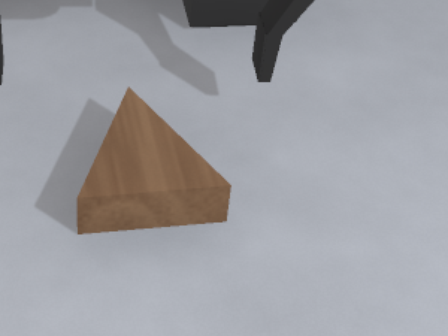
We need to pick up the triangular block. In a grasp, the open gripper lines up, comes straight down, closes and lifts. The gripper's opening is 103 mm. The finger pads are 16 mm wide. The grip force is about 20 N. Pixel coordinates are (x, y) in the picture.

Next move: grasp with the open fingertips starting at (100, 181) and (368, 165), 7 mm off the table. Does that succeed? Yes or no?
No
